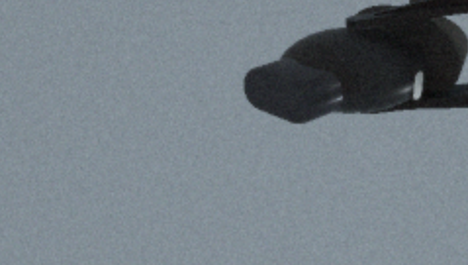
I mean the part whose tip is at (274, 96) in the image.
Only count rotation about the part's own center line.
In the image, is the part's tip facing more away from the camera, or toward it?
Toward
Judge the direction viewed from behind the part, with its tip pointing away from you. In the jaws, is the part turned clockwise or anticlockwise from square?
Anticlockwise
